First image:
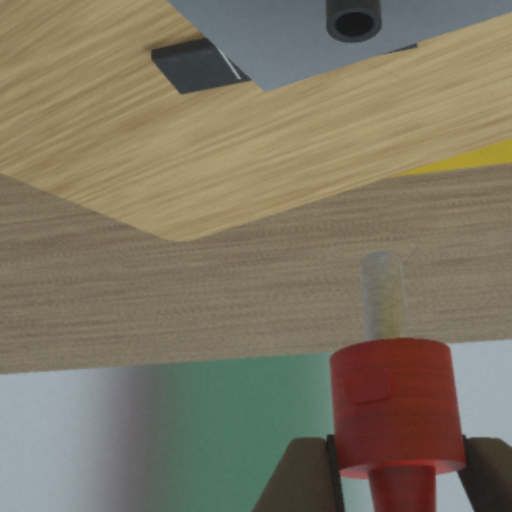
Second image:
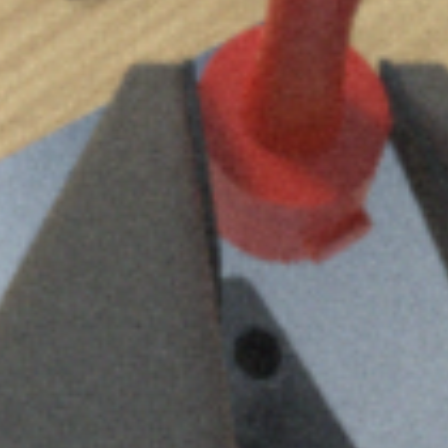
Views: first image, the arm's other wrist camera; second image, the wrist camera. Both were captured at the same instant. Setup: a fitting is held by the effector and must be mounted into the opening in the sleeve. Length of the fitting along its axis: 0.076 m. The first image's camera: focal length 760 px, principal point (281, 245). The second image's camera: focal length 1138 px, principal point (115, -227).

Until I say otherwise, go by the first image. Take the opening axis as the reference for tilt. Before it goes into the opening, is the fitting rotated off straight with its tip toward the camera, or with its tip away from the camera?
It's rotated with its tip away from the camera.
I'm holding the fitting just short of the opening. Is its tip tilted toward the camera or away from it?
Away from the camera.
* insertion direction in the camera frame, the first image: [-0.01, -0.93, 0.36]
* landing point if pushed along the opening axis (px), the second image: (241, 342)
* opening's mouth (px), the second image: (258, 352)
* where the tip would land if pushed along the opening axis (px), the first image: (366, 30)
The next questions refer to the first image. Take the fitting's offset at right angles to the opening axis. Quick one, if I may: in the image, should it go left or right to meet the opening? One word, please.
left
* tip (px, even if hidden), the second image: (269, 224)
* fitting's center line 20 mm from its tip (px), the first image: (391, 372)
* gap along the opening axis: 46.8 mm
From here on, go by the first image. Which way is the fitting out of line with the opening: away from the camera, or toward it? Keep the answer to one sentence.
It is out of line away from the camera.
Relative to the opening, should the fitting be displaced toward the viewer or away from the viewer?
Toward the viewer
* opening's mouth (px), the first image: (354, 25)
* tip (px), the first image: (379, 257)
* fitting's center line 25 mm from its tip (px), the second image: (284, 147)
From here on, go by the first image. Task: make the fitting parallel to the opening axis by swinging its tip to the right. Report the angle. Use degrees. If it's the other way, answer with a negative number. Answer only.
2
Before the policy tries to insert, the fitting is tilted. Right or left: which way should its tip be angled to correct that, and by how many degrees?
Right, 2 degrees
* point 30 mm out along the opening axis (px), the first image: (361, 165)
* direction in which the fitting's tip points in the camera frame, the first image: [-0.04, -0.91, 0.42]
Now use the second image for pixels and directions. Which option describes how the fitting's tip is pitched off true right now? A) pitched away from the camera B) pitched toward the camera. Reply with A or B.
A
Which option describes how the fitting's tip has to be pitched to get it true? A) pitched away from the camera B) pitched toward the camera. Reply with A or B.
B
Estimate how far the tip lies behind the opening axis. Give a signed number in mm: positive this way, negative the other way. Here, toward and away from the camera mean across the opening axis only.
0.6
